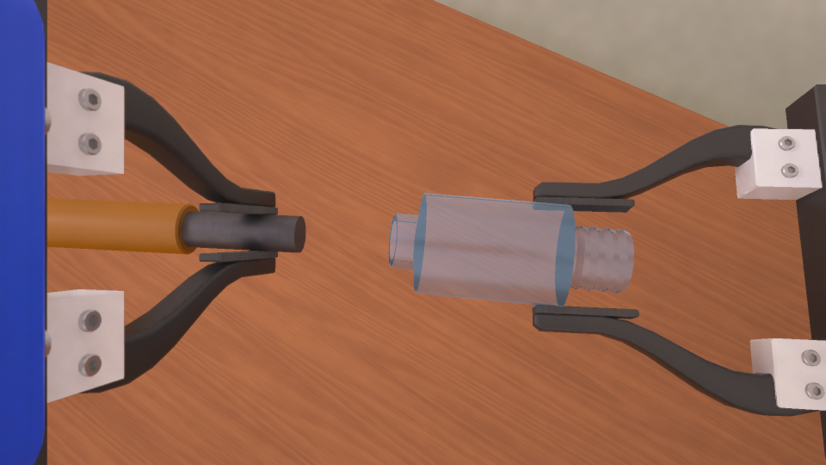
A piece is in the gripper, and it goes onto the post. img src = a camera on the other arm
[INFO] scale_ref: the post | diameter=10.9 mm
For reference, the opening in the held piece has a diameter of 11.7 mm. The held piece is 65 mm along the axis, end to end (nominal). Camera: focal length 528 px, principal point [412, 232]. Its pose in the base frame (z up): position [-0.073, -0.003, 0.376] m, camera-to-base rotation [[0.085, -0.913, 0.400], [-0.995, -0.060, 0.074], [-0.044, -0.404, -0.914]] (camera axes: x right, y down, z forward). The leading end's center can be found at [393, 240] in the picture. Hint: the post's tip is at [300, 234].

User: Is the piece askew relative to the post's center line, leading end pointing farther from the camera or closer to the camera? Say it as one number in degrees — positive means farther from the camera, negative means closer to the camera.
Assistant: 0
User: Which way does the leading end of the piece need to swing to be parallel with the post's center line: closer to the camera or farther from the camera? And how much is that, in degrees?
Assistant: 0°
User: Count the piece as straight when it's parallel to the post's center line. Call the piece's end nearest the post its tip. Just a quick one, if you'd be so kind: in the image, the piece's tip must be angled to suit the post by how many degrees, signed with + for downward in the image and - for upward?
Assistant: +2°
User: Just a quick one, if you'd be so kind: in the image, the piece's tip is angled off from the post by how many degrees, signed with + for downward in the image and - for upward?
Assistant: -2°
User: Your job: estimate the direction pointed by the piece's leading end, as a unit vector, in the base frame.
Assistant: [0.04, 1.00, -0.02]
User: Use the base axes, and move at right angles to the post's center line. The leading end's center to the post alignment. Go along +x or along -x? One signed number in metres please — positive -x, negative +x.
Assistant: +0.0003
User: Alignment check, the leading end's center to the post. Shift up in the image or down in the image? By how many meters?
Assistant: 0.0004 m up
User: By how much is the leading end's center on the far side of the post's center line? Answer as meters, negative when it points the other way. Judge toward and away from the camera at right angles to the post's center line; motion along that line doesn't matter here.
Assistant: +0.0018
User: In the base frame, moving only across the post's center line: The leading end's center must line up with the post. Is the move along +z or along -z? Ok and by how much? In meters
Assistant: 0.0018 m +z
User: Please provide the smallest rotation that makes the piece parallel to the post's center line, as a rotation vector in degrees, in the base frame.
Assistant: [-1, 0, 2]
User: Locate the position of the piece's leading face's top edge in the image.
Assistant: [395, 213]
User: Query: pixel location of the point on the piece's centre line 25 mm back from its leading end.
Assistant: [479, 248]
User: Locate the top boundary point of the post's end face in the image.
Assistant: [301, 216]
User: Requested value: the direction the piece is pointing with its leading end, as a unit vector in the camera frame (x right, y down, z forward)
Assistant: [-0.99, -0.09, 0.11]
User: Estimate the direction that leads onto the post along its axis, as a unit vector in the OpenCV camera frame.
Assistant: [-0.99, -0.05, 0.10]
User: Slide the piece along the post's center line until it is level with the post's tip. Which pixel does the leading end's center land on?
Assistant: [302, 235]
